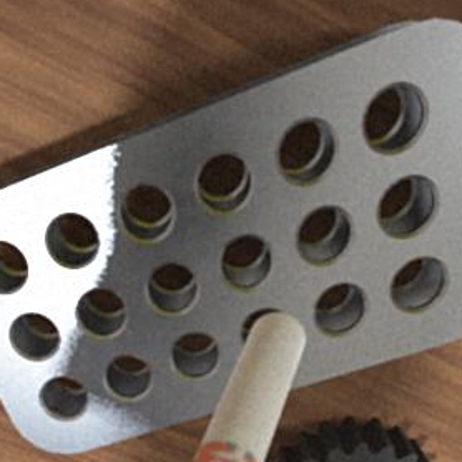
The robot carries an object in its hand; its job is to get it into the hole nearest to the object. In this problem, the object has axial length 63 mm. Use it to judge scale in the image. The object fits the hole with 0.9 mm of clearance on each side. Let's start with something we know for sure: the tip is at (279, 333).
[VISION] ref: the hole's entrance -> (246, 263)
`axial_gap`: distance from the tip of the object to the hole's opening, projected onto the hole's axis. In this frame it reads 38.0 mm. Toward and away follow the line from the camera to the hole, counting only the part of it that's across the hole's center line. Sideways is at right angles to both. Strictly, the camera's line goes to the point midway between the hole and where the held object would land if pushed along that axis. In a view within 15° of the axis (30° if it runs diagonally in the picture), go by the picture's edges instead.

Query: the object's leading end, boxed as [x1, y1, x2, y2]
[255, 312, 304, 353]
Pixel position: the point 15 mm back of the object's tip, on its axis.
(257, 390)
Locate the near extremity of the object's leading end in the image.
(271, 313)
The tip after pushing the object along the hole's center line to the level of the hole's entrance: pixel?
(257, 269)
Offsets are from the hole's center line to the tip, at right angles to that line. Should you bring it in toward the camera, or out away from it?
In toward the camera
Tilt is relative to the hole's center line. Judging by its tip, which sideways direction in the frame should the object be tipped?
Left
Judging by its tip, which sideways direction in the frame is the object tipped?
Right
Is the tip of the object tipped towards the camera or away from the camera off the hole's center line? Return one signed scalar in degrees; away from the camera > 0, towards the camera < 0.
-8.5
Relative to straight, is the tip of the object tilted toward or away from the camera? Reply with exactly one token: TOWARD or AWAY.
TOWARD
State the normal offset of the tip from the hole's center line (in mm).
2.8
